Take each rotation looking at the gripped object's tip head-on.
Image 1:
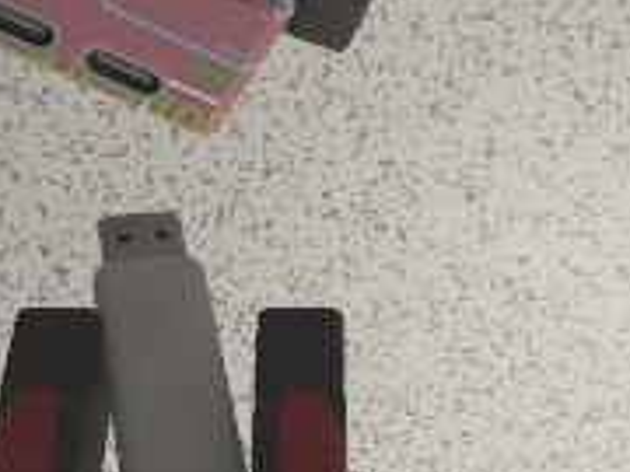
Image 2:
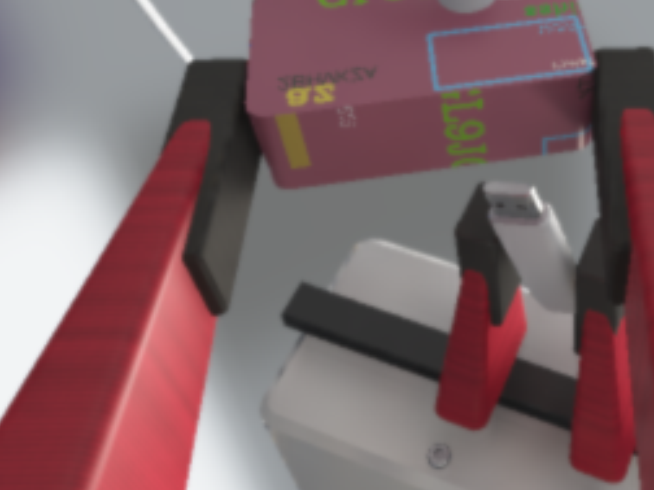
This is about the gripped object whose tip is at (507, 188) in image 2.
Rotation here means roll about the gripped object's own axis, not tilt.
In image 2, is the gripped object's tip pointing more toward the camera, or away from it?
toward

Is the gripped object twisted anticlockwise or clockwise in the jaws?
anticlockwise
